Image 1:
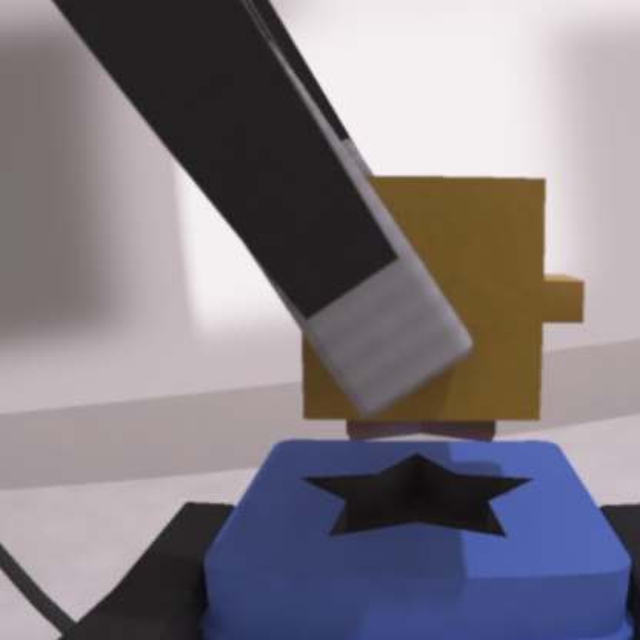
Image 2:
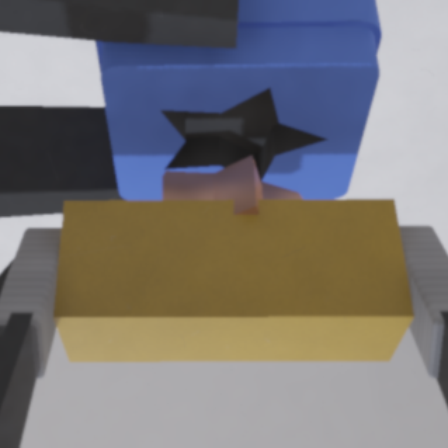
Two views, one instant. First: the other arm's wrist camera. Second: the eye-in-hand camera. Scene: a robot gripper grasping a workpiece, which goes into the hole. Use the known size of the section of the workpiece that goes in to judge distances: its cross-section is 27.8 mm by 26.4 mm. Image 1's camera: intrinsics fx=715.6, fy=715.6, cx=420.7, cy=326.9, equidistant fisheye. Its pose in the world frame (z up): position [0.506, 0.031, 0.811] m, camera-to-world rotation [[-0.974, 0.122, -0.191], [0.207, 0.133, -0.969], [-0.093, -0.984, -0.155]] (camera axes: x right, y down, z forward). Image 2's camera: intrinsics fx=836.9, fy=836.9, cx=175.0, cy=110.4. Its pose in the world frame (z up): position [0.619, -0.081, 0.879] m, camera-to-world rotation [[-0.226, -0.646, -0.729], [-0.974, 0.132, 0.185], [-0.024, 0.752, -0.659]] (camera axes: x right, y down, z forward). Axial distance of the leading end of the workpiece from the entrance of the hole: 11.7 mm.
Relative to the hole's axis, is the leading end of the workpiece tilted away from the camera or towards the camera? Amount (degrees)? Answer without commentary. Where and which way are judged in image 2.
0°
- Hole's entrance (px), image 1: [417, 493]
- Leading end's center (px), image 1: [420, 417]
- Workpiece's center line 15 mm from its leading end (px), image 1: [421, 303]
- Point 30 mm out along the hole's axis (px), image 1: [418, 275]
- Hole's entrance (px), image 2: [236, 140]
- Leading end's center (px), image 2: [225, 192]
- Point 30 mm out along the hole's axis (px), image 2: [242, 281]
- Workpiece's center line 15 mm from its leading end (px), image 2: [228, 264]
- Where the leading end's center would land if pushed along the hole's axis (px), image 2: [224, 141]
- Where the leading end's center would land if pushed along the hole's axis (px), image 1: [420, 499]
